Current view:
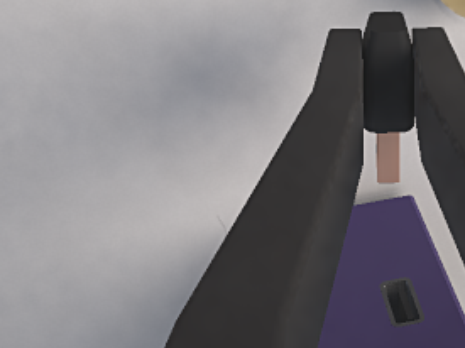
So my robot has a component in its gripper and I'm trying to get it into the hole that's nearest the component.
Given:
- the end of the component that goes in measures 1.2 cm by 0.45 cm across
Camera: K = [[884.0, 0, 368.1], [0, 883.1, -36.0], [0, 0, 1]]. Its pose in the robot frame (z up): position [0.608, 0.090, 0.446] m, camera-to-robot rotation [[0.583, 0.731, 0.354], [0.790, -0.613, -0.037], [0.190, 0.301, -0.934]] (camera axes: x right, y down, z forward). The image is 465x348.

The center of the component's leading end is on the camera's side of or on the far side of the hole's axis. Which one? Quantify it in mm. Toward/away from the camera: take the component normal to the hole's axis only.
far side, 3.8 mm

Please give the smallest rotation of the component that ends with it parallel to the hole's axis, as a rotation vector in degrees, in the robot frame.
[1, 2, 5]

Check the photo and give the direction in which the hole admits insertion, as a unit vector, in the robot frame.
[0.85, -0.52, 0.00]

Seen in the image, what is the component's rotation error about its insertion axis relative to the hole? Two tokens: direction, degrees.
clockwise 10

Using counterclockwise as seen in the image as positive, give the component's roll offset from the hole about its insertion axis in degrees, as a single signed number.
-10

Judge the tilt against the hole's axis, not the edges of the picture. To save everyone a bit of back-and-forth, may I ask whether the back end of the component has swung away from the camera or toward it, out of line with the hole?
Away

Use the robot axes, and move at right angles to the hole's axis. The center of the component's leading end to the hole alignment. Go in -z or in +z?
+z
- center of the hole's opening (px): [401, 301]
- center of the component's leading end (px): [387, 168]
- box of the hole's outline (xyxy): [383, 279, 420, 324]
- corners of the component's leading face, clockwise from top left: [375, 154], [397, 153], [400, 183], [377, 183]
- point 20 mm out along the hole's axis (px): [394, 220]
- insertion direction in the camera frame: [0.09, 0.94, 0.32]

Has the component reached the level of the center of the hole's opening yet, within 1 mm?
no
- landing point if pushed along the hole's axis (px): [398, 289]
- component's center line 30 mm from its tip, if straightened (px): [375, 33]
